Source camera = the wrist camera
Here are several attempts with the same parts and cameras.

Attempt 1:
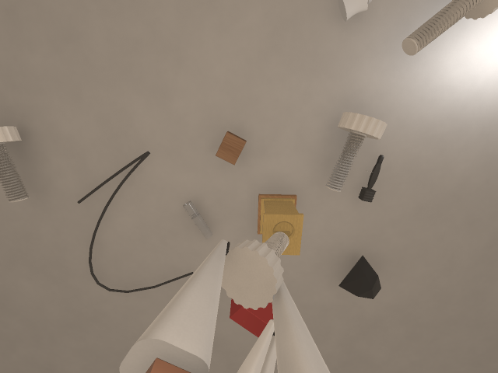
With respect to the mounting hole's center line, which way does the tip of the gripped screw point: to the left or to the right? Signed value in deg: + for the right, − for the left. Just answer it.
21
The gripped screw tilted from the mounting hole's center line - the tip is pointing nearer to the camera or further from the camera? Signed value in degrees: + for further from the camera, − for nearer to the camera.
17
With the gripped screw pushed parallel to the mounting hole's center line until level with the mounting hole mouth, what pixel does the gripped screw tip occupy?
(279, 234)
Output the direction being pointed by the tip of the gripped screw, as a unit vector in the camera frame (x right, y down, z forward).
[0.42, -0.10, 0.90]

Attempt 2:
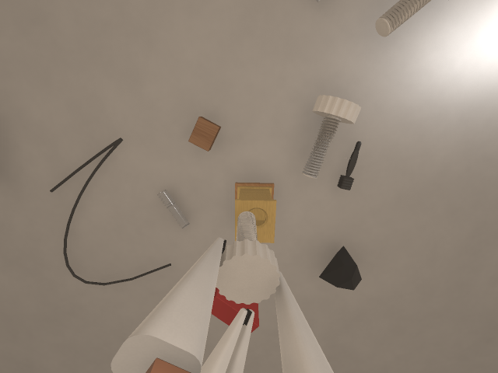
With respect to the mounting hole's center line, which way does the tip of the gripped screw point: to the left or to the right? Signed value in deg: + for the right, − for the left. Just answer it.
-1
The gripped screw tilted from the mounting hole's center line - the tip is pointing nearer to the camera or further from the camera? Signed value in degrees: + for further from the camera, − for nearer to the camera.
-5
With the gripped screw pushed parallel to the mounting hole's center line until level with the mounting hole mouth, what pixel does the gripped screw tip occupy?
(246, 217)
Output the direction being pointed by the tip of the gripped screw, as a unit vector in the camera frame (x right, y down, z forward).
[-0.01, -0.37, 0.93]

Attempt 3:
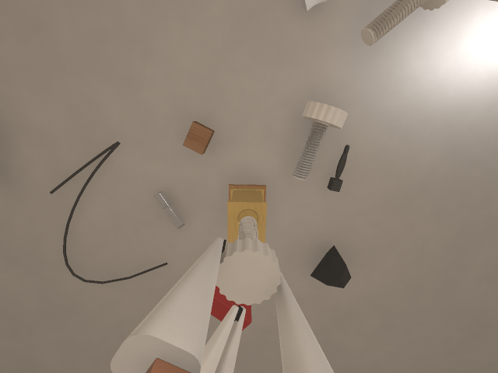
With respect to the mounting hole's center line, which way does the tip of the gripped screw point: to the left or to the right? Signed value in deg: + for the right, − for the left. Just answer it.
0
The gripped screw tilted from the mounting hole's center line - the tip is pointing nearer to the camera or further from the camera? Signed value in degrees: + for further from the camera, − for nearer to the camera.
0
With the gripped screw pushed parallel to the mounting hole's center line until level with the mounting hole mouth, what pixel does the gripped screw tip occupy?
(248, 219)
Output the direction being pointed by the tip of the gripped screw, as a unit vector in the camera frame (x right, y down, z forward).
[0.00, -0.29, 0.96]

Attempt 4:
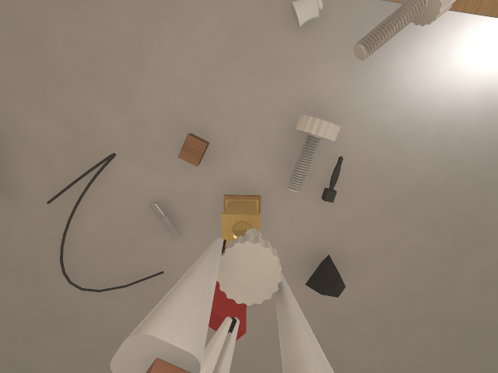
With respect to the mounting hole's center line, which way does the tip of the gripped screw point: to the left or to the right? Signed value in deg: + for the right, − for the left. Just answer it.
3
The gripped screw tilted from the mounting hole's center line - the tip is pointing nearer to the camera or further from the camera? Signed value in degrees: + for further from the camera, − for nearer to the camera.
12
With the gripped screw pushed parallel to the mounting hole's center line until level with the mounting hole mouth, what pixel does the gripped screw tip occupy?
(252, 231)
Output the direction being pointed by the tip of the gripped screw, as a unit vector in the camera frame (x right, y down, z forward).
[0.06, -0.07, 1.00]

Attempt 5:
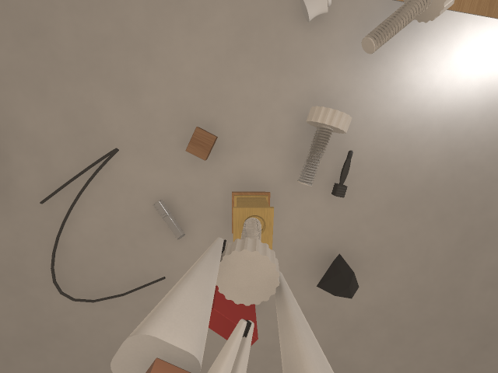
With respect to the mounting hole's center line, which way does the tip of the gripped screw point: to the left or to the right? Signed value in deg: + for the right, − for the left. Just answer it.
7
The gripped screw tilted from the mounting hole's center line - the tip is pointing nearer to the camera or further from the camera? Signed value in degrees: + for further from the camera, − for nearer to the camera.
-2
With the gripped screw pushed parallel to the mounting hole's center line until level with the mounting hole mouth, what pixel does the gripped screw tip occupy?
(252, 224)
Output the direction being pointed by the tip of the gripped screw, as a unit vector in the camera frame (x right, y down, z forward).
[0.06, -0.27, 0.96]

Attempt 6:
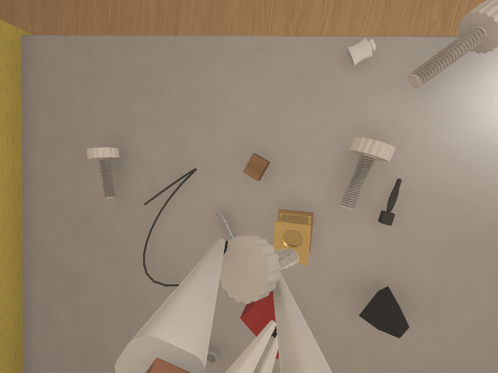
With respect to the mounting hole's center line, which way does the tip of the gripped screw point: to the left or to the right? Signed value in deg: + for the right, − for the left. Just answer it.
22
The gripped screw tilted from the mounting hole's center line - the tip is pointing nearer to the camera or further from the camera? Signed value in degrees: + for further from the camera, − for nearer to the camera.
11
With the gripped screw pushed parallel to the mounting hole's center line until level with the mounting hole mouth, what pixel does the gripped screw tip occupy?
(293, 243)
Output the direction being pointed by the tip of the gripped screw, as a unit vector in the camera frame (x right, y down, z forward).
[0.57, 0.17, 0.80]
